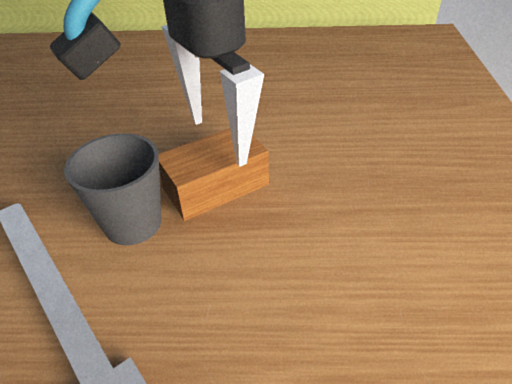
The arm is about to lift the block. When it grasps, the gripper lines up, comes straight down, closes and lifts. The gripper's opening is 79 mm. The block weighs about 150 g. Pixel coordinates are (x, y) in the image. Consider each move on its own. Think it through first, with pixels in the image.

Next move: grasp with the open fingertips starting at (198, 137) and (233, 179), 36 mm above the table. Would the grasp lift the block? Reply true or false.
Way in: clear.
The fingers overlap it by 10 mm from their tips.
Width at the pads: 55 mm
Once gripped, the pads press on it head-on.
Weight: about 150 g
Center of mass: (213, 170), 5 mm horizontally from the middle of where it's gripped
The pads can hold that.
Answer: true

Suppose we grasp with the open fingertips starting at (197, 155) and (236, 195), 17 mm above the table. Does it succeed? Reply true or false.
Way in: clear.
The fingers overlap it by 29 mm from their tips.
Width at the pads: 55 mm
Once gripped, the pads press on it head-on.
Weight: about 150 g
Center of mass: (213, 170), 2 mm horizontally from the middle of where it's gripped
The pads can hold that.
Answer: true

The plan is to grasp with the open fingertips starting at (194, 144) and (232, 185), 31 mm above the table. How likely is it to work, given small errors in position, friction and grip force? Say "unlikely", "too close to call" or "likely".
Way in: clear.
The fingers overlap it by 15 mm from their tips.
Width at the pads: 55 mm
Once gripped, the pads press on it head-on.
Weight: about 150 g
Center of mass: (213, 170), 2 mm horizontally from the middle of where it's gripped
The pads can hold that.
Answer: likely
